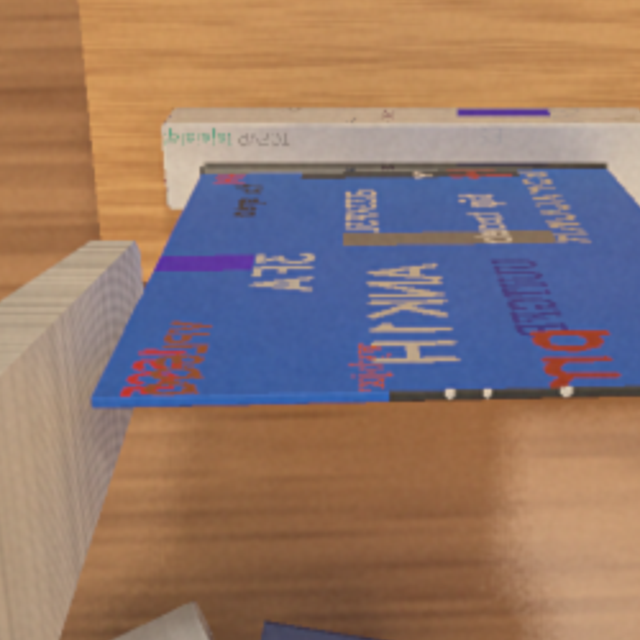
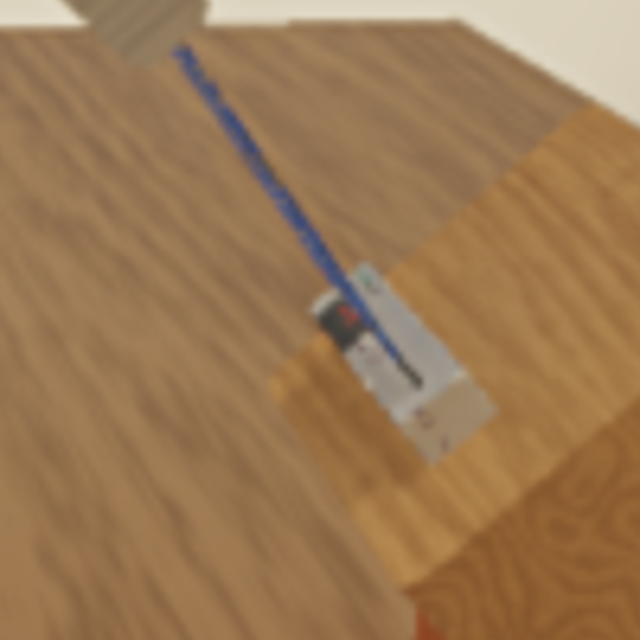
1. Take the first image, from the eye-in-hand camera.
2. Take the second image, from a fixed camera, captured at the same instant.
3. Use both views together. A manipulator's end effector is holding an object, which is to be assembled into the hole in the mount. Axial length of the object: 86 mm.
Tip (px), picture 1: (405, 174)
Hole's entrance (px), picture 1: (406, 167)
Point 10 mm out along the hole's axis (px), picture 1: (404, 189)
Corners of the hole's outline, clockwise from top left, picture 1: (211, 162), (600, 162), (600, 172), (211, 172)
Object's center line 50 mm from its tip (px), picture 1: (424, 272)
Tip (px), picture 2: (367, 324)
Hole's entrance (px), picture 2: (380, 337)
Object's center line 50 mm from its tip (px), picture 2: (181, 53)
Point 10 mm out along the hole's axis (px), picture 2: (339, 288)
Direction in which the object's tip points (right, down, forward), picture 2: [0.54, 0.69, 0.47]
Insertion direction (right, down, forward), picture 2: [0.63, 0.66, 0.41]
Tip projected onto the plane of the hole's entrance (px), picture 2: (379, 338)
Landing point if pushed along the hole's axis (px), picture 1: (406, 168)

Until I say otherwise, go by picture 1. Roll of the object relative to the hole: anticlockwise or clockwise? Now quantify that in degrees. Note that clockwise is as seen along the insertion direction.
0 degrees

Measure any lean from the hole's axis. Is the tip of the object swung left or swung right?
It's swung left.

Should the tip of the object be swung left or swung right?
It should be swung right.

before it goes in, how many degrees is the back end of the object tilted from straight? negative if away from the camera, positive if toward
+5°

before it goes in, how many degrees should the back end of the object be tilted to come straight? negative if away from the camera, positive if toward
-5°

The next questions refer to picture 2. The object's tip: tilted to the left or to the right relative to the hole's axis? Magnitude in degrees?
Left, 5 degrees
